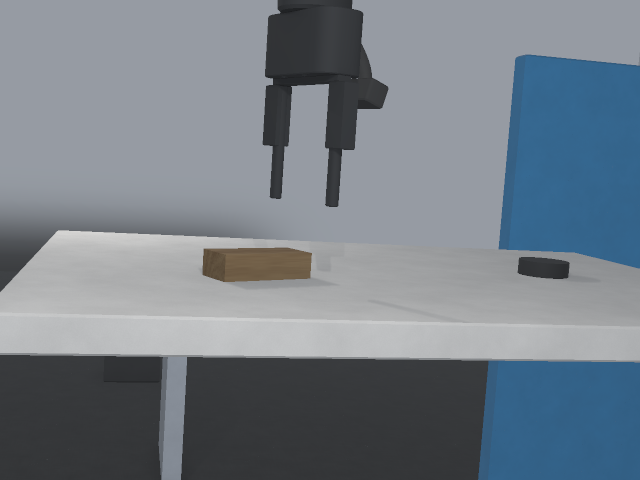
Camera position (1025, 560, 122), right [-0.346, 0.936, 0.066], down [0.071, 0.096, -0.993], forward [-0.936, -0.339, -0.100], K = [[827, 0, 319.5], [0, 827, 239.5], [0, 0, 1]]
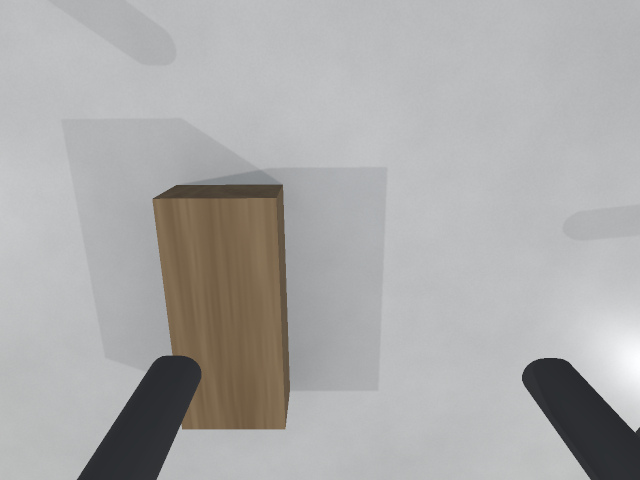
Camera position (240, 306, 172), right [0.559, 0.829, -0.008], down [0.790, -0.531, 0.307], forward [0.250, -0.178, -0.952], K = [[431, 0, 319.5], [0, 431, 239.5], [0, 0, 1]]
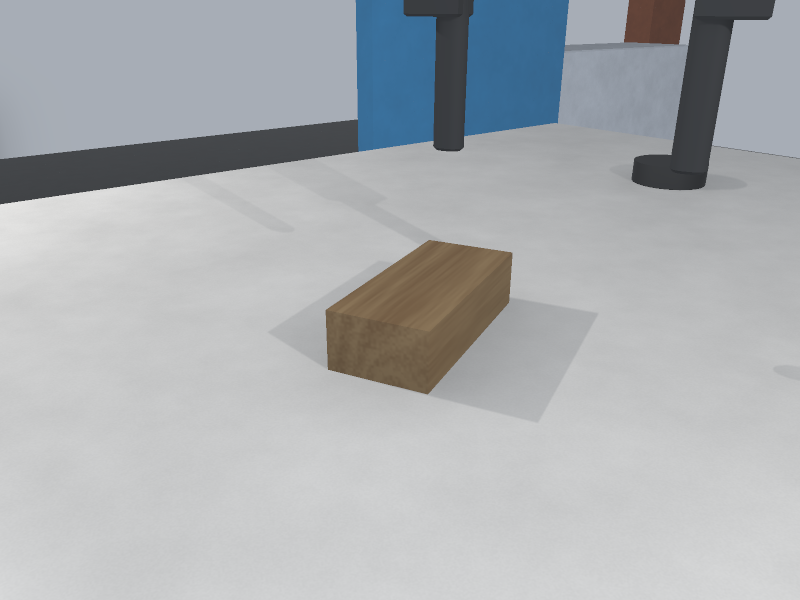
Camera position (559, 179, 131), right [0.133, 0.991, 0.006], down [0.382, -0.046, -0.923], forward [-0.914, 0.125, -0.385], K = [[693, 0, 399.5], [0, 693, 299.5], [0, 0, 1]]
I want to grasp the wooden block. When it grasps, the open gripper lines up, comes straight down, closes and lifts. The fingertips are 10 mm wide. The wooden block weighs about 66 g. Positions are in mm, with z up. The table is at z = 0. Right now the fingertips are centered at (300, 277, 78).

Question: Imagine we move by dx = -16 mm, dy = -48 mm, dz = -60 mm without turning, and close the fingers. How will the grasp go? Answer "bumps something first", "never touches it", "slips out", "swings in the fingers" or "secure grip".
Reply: secure grip

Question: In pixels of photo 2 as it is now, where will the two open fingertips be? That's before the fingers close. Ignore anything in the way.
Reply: (124, 308) and (326, 309)

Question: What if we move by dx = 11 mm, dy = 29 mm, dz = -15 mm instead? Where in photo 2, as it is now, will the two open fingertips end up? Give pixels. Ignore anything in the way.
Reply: (320, 319) and (607, 321)

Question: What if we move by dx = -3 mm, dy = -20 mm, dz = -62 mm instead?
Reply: (200, 295) and (403, 297)

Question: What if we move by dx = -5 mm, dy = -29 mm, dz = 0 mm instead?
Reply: (106, 409) and (411, 411)

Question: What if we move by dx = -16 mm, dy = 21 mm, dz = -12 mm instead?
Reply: (239, 263) and (547, 265)

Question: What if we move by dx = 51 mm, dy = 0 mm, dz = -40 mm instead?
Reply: (317, 404) and (534, 406)

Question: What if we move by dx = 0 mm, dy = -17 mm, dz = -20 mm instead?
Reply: (175, 358) and (439, 360)
